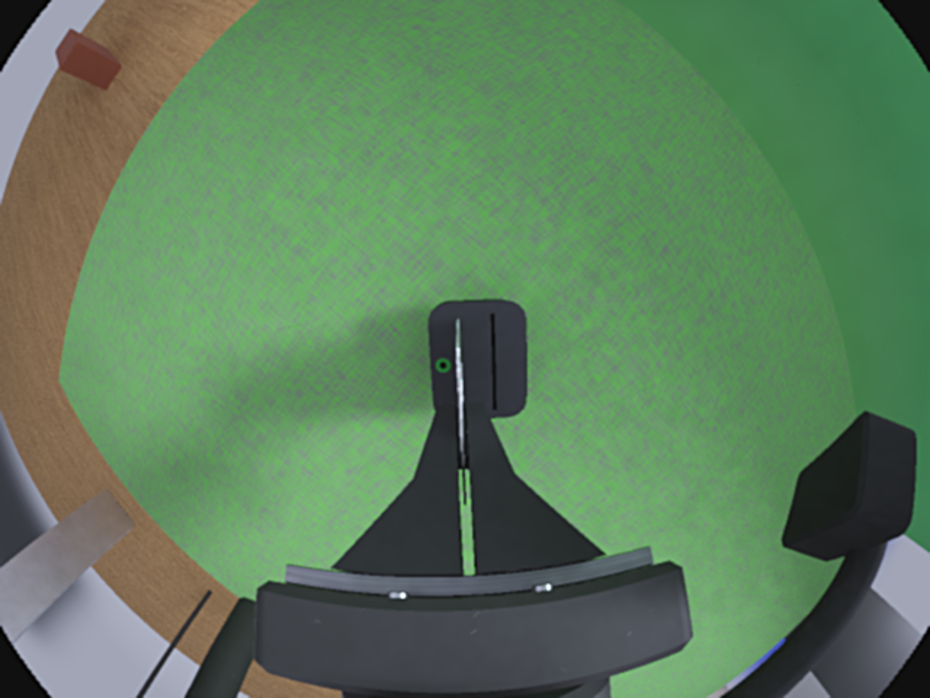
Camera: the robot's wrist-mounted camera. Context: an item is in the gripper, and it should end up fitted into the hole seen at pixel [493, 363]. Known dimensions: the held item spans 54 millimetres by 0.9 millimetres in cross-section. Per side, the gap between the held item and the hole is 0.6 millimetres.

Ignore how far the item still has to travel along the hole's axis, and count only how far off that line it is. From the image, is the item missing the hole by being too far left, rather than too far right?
Yes

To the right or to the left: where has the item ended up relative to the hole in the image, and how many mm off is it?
To the left, 19 mm

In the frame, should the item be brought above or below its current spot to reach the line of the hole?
Above
